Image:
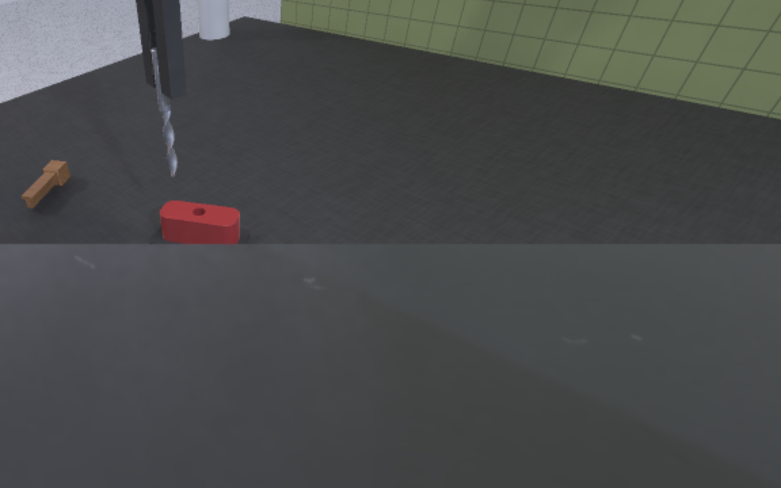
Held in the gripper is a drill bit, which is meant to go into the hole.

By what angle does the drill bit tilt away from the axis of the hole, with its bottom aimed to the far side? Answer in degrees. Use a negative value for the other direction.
-1
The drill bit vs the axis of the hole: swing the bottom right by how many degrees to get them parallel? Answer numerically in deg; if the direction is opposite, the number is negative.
-1
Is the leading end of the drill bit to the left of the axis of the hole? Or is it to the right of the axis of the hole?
left
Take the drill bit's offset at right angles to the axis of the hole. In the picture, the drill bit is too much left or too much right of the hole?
Too much left
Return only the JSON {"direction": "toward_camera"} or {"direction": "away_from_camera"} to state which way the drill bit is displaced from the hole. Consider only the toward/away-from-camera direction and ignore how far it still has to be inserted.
{"direction": "toward_camera"}
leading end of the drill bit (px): (173, 174)
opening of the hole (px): (198, 211)
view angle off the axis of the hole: 55°
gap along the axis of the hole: 33.1 mm
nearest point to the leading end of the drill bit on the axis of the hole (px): (196, 168)
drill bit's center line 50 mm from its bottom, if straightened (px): (165, 97)
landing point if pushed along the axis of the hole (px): (177, 217)
